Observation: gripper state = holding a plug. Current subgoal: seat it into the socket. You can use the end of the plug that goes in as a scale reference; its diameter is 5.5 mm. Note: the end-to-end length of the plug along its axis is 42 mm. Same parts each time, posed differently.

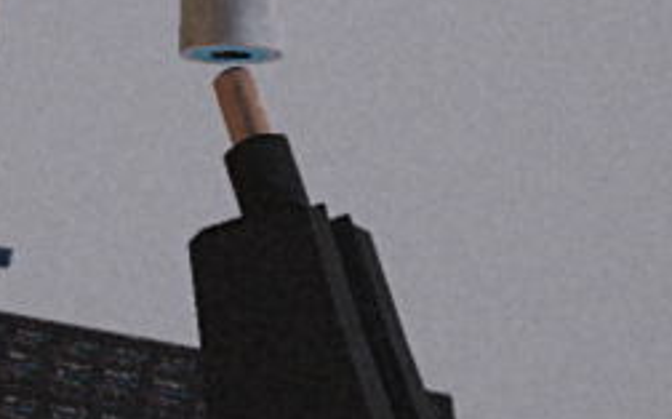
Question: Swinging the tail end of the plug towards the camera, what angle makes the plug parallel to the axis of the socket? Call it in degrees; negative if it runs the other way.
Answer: -11.7
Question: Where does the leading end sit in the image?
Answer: [230, 73]
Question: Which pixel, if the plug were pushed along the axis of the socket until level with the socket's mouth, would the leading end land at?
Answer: [230, 55]

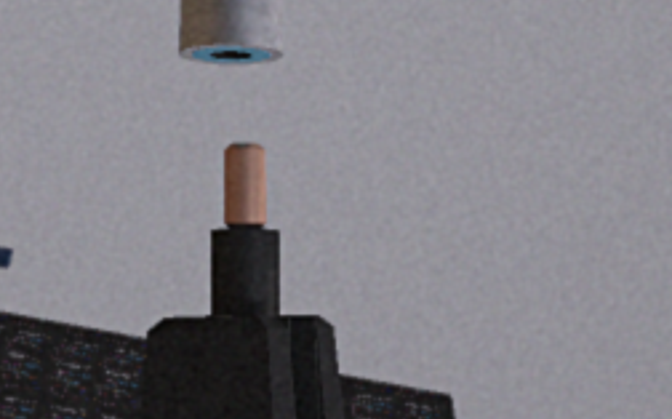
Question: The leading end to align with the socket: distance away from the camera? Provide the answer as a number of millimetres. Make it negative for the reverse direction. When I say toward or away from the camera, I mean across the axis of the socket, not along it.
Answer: 1
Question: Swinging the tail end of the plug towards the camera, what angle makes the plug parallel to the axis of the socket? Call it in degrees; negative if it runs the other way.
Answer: 0.8
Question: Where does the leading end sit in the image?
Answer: [244, 144]
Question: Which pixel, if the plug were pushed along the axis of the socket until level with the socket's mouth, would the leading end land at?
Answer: [245, 54]

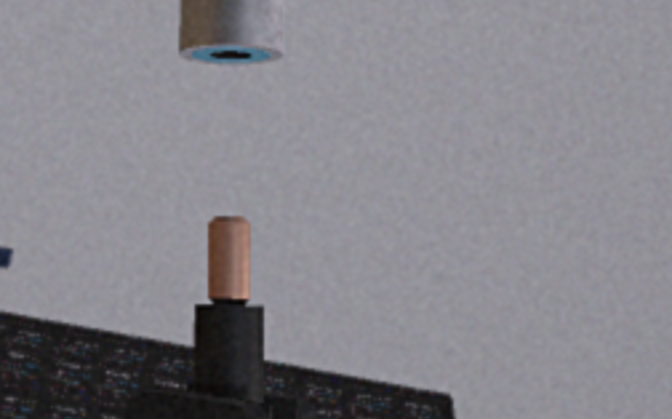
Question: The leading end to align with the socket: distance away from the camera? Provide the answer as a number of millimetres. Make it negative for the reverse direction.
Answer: 0
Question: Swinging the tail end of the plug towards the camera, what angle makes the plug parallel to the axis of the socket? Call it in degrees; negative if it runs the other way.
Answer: 0.0
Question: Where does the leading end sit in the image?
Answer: [229, 217]
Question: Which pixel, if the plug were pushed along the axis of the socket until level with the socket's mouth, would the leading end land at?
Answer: [231, 55]

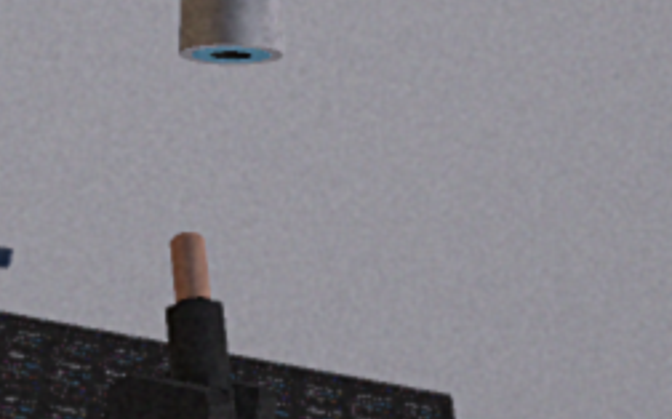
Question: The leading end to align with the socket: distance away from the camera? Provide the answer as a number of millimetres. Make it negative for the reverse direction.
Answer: -33
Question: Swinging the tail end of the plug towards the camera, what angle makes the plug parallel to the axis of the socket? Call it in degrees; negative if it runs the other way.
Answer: -12.2
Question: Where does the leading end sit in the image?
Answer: [186, 235]
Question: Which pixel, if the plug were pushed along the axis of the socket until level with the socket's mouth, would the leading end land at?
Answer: [189, 96]

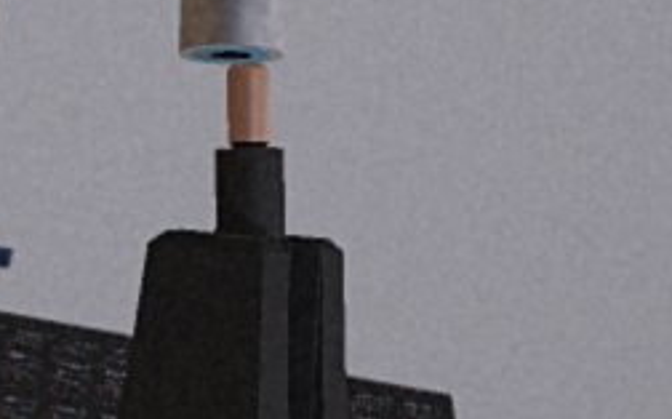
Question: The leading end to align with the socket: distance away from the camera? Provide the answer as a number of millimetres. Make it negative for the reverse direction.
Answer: 5
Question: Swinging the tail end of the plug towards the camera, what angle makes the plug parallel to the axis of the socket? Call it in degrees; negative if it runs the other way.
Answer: 3.4
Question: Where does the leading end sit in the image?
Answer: [247, 63]
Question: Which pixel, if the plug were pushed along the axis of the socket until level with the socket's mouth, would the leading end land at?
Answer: [247, 47]

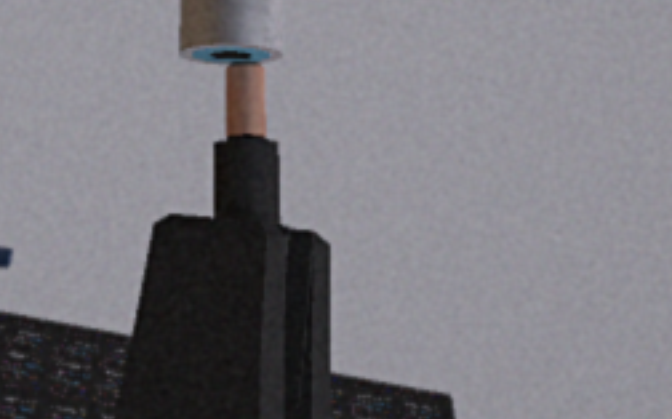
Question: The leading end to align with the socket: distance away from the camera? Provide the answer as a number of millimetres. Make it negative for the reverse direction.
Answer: -5
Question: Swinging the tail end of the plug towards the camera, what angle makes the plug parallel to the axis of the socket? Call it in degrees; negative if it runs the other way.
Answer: -1.0
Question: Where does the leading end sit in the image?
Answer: [245, 63]
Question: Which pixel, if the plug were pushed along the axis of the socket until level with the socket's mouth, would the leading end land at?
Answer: [245, 62]

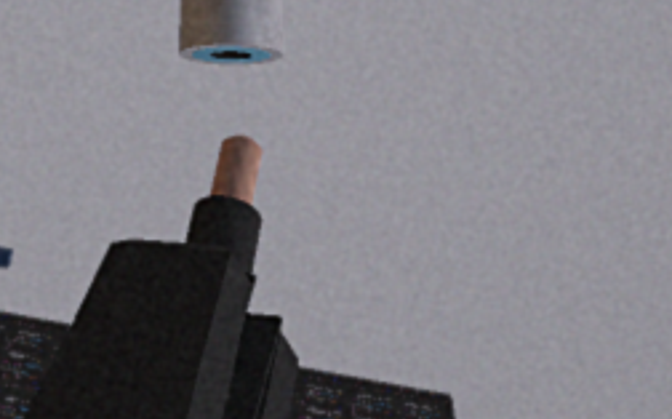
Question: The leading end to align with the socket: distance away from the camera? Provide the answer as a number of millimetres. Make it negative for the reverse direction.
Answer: 1
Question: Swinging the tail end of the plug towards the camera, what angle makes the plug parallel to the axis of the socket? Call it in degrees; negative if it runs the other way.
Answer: -27.2
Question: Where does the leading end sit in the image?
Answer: [242, 143]
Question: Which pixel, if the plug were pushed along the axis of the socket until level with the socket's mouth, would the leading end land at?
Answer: [243, 54]

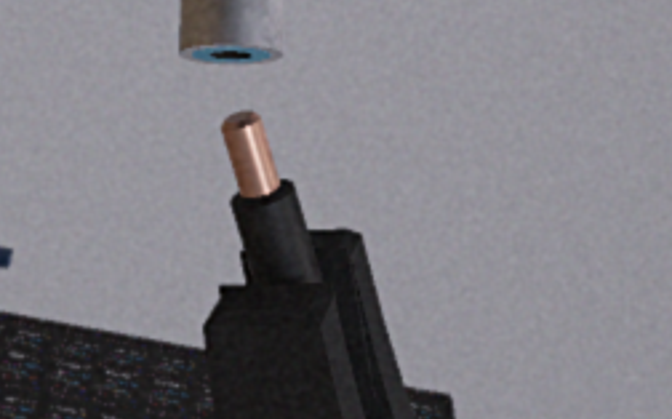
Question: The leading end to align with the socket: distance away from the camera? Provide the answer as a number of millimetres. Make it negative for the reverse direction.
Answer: 4
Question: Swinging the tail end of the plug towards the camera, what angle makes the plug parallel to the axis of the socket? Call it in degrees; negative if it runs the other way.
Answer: 26.7
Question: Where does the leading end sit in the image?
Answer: [238, 116]
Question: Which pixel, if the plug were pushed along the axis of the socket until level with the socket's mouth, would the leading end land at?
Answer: [239, 49]
